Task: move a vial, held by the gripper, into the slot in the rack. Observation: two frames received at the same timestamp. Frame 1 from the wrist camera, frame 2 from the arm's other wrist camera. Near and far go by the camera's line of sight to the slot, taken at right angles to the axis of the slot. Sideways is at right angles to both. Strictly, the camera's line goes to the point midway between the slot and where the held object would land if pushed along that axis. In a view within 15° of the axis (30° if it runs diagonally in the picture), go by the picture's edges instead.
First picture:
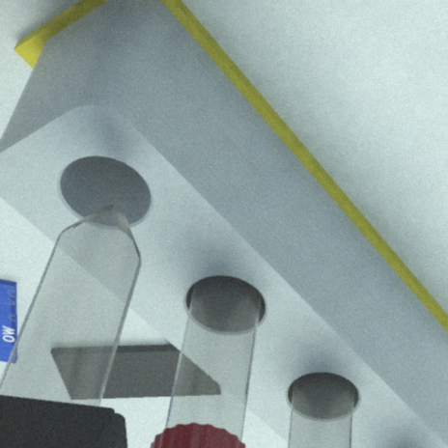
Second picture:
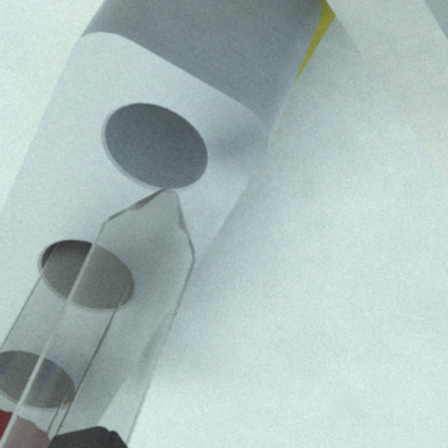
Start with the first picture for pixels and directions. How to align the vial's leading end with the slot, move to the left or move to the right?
left

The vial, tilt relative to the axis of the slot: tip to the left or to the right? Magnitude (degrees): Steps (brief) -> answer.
Tip at (113, 212)
30 mm back along its center line: (78, 313)
If it were straight, that would be at (80, 320)
The difference has a component of 3.8 px to the left
At about 6.24 px/mm, that's 3.8 / 6.24 = 0.6 mm
Its back end leans asin(0.6 / 30) = 1° that way, so its tip points to the right
=> right, 1 degree

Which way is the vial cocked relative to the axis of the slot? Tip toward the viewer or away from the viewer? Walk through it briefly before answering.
If it were straight, the vial would be seen about 41° from end-on
It's seen about 38° from end-on
Its back end leans 41 - 38 = 3° toward the viewer, so its tip points away from the viewer
=> away

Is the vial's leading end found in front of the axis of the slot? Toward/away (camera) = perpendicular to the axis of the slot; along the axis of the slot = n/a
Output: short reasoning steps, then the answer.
The first picture: tip at (113, 212), slot at (105, 193)
The second picture: tip at (168, 197), slot at (155, 149)
Let g be the gap along the axis, d the offset away from the first picture's camera, and s the offset to the right in the first picture
s ≈ 2.5 mm
In the first picture it looks 2.9 mm out along the axis: 0.64 g + 0.77 d - 0.01 s = 2.9
In the second picture it looks 5.2 mm across the axis (right is positive): -0.85 d + 0.53 s = 5.2
Solving: g = 10.1 mm, d = -4.6 mm
=> yes
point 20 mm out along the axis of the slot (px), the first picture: (84, 258)
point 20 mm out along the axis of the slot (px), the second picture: (118, 221)
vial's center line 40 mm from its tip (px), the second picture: (99, 363)
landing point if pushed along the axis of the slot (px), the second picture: (184, 162)
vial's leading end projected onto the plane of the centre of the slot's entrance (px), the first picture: (123, 181)
